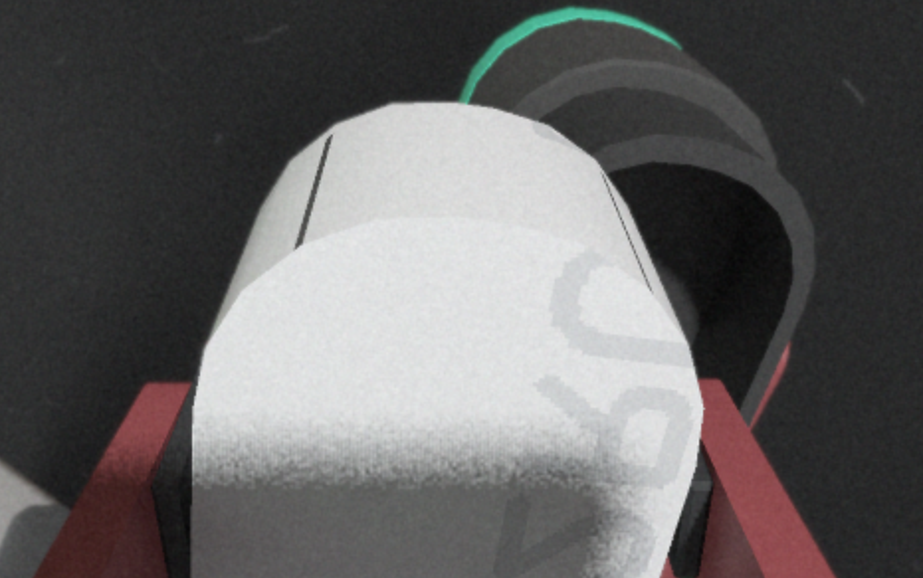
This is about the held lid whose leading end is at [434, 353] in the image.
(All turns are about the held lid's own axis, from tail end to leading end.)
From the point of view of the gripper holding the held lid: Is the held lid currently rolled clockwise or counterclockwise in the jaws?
clockwise

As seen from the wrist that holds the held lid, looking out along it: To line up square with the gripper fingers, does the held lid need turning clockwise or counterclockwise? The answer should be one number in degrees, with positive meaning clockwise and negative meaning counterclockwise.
-8

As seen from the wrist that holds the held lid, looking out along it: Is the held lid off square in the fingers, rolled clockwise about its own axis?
yes
